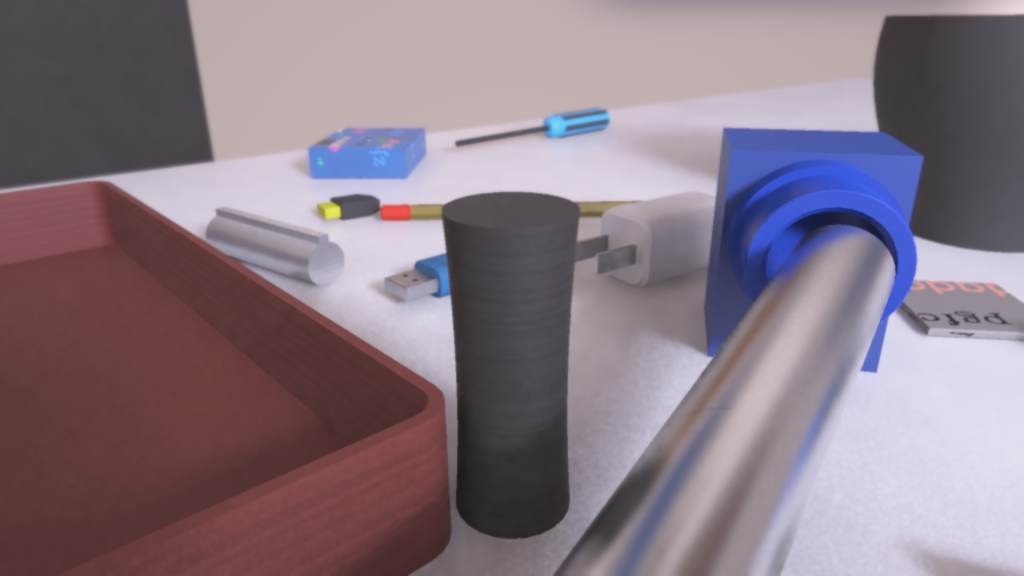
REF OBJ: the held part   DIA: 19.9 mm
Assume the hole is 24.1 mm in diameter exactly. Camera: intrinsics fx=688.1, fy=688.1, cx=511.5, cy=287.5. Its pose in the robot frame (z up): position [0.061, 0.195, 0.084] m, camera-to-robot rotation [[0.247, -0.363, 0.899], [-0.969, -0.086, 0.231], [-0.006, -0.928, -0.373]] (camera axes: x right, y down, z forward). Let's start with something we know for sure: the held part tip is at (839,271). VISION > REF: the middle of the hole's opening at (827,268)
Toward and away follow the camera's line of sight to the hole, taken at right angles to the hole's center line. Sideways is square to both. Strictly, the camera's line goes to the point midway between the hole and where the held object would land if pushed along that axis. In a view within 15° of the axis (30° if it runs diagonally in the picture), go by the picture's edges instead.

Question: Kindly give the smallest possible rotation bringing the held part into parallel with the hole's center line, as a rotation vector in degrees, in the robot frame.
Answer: [0, 5, 21]
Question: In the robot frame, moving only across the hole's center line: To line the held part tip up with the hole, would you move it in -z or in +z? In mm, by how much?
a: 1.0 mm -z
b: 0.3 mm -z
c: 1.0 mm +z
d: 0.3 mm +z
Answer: a
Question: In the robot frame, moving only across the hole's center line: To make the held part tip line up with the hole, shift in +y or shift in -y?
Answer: +y
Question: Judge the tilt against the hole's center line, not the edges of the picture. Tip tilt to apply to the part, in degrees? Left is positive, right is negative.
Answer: +20°
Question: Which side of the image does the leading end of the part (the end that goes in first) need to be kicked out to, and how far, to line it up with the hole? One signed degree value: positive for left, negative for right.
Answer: 20°
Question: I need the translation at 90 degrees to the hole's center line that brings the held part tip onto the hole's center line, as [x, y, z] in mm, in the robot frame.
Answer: [0.0, 1.4, -1.0]
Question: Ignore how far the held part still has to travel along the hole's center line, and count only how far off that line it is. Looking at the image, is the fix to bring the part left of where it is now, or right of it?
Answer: The fix is to bring it left.
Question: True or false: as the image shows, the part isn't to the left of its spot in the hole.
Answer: True
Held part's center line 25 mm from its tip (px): (809,324)
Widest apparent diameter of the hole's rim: 126 px
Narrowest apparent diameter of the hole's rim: 107 px
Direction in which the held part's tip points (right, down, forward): [0.56, -0.40, 0.73]
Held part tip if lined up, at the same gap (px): (831,275)
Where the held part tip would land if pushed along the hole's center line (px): (835,264)
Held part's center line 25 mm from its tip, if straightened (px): (870,321)
